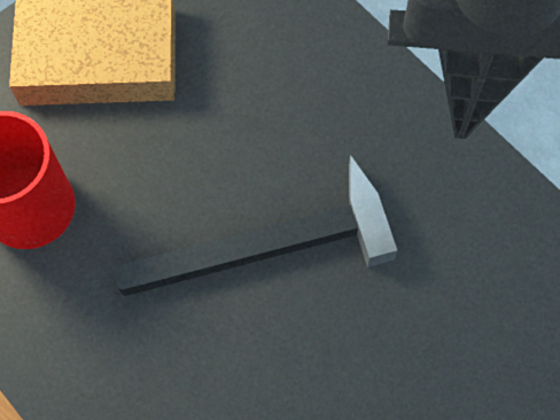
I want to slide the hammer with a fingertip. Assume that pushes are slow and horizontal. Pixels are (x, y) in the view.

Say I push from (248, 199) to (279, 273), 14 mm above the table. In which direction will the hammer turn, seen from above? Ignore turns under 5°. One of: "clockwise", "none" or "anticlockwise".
anticlockwise
